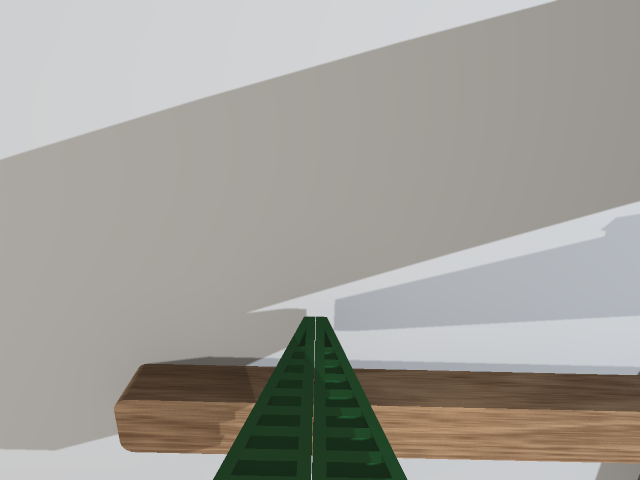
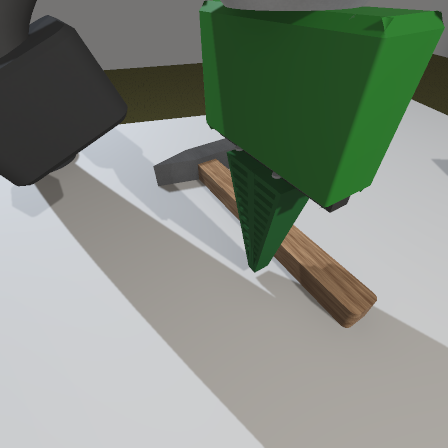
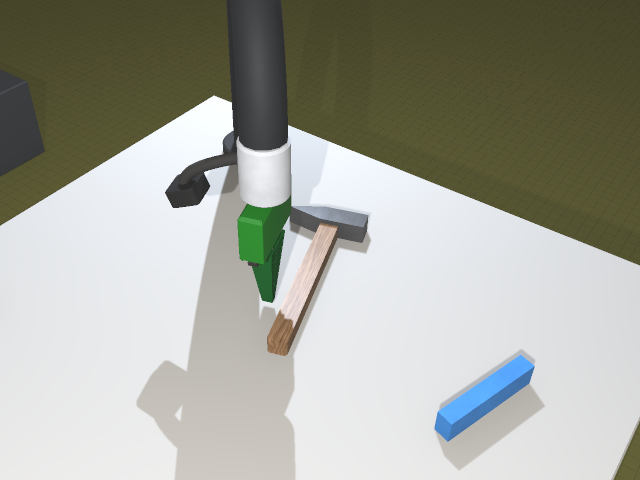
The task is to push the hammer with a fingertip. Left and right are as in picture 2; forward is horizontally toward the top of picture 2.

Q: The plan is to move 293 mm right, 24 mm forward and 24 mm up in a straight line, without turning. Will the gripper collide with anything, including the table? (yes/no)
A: yes
